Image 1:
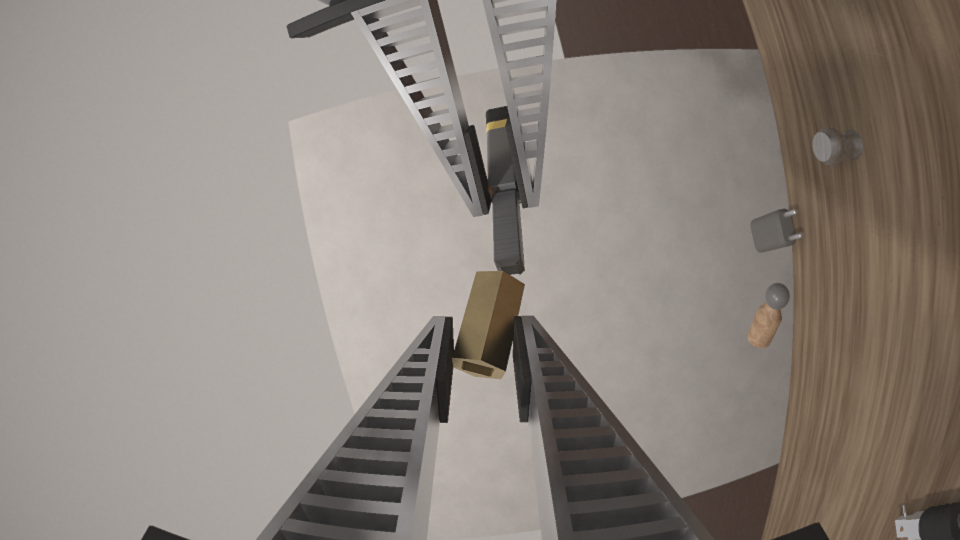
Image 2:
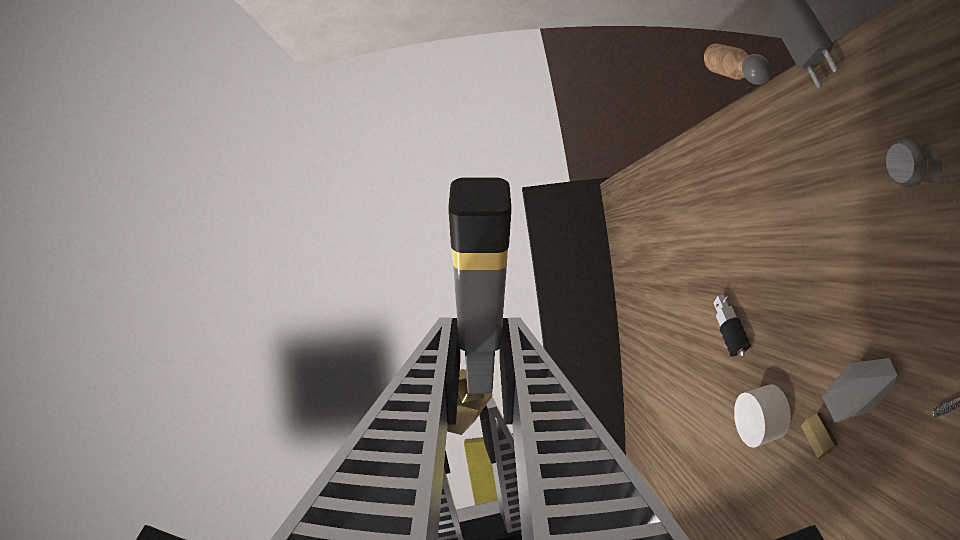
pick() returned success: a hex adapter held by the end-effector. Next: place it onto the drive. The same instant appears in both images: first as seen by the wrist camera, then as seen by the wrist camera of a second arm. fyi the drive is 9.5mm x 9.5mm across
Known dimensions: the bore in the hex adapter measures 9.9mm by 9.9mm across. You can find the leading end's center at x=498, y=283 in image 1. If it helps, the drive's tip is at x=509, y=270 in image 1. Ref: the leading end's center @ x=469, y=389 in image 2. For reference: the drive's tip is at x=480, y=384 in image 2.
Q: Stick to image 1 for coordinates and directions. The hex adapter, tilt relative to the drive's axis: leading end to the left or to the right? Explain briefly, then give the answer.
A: Leading end at x=498, y=283
30 mm back along its center line: x=478, y=366
If it were straight, that would be at x=501, y=366
The difference has a component of 23.1 px to the left
At about 3.24 px/mm, that's 23.1 / 3.24 = 7.1 mm
Its rear end leans asin(7.1 / 30) = 14° that way, so its leading end points to the right
Final answer: Right

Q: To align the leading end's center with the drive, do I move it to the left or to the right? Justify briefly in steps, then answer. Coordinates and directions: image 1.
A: Leading end at x=498, y=283, drive at x=509, y=270
Gap along the axis ≈ 4.7 mm
Pushed straight on, it lands at x=498, y=272
Its miss has a component of 11.5 px to the left
Scale that way ≈ 2.89 px/mm
Offset = 11.5 / 2.89 = 4.0 mm
Final answer: Right

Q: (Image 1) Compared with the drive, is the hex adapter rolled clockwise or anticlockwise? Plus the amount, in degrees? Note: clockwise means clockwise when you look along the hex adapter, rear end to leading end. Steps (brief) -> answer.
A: Across its leading end, its midline runs from x=475, y=277 to x=522, y=289
Matched to the drive, that would run from x=475, y=282 to x=522, y=285
So it's rolled about 21° clockwise
Final answer: Clockwise, 21°

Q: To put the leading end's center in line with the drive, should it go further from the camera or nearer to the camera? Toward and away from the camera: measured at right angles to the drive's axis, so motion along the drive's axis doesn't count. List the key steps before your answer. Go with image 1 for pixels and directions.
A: Image 1: leading end at x=498, y=283, drive at x=509, y=270
Image 2: leading end at x=469, y=389, drive at x=480, y=384
Let g be the gap along the axis, d the offset away from image 1's camera, and s the offset to the right in image 1
s ≈ -4.0 mm
In image 1 it looks 4.3 mm out along the axis: 0.83 g + 0.56 d + 0.01 s = 4.3
In image 2 it looks 1.9 mm out along the axis: 0.44 g - 0.88 d - 0.16 s = 1.9
Solving: g = 4.6 mm, d = 0.9 mm
Final answer: Nearer

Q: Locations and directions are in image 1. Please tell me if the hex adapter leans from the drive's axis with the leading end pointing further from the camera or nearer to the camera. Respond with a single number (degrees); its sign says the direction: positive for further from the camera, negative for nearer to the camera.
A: -3

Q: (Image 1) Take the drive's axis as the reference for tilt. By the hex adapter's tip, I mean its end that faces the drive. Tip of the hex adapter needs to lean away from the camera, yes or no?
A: Yes

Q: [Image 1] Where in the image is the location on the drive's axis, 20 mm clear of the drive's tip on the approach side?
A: x=512, y=322

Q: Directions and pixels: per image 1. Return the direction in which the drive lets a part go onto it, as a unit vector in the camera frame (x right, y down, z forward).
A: [0.00, -0.83, 0.56]

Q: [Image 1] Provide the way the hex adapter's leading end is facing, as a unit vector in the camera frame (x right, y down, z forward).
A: [0.23, -0.84, 0.50]

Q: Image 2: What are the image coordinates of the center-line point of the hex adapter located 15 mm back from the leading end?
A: x=461, y=403

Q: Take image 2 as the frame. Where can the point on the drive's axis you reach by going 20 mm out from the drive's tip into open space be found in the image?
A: x=480, y=404

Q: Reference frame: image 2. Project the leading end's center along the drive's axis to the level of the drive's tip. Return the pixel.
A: x=469, y=384
